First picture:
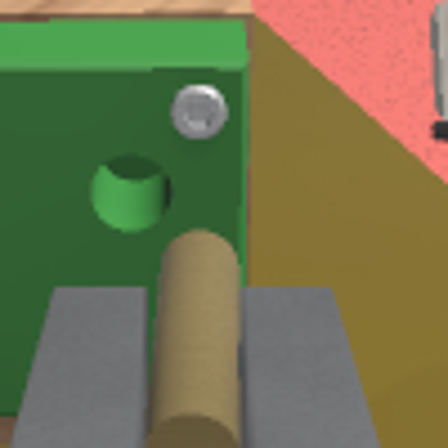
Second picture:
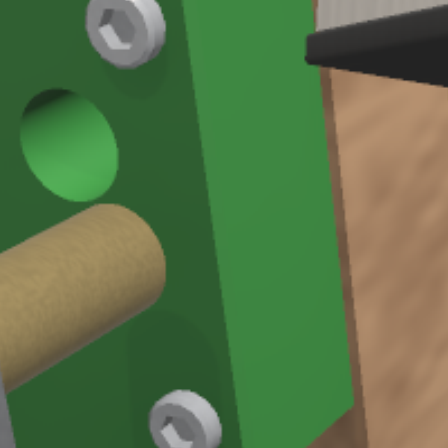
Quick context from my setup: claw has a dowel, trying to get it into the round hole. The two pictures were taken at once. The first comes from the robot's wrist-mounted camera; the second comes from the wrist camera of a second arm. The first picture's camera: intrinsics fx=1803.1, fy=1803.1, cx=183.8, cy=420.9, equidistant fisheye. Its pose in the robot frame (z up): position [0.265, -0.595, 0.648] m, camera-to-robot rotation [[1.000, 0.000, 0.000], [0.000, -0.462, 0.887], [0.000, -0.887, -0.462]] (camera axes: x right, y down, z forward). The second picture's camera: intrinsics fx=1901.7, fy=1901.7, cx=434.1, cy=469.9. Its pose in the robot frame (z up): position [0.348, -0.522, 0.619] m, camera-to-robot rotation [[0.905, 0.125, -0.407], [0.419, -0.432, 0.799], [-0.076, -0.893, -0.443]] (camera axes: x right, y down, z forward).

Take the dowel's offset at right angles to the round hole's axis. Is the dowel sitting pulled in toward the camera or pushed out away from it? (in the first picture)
Pushed out away from the camera, 6 mm.

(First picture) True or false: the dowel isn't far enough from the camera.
False

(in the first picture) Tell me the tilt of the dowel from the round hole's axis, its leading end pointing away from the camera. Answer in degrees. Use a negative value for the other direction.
1

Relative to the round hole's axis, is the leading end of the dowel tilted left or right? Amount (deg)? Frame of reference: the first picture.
Right, 1°

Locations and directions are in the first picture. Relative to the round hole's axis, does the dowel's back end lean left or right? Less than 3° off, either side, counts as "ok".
ok
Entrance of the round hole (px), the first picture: (131, 193)
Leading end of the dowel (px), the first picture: (199, 267)
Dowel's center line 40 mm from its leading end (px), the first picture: (192, 430)
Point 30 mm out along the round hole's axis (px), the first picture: (122, 300)
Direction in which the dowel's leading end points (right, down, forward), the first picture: [0.02, -0.44, 0.90]
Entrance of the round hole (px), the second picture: (68, 145)
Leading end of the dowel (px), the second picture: (118, 258)
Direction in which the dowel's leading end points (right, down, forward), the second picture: [0.44, -0.41, 0.80]
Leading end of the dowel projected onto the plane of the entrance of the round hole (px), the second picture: (162, 230)
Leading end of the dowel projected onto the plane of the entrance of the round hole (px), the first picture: (199, 245)
